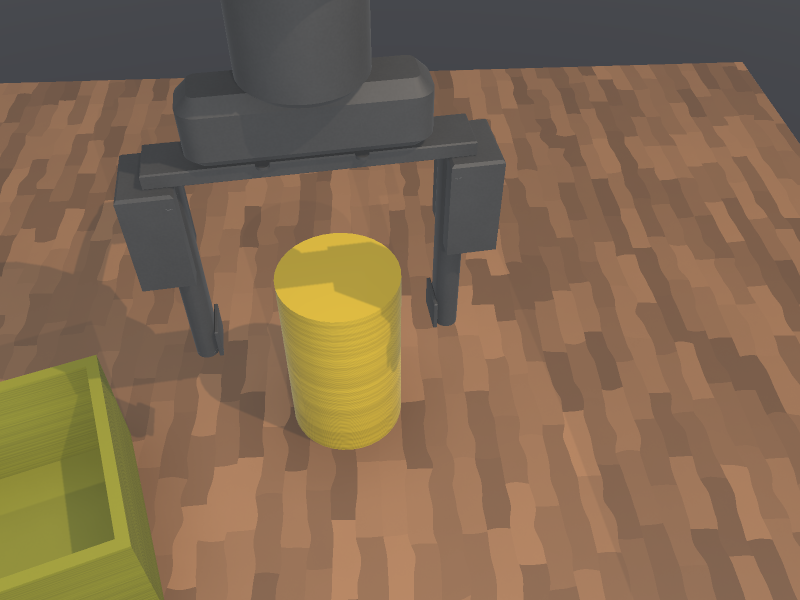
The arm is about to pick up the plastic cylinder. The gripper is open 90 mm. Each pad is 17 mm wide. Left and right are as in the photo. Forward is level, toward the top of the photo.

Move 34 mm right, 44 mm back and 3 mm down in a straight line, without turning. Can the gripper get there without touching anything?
Yes
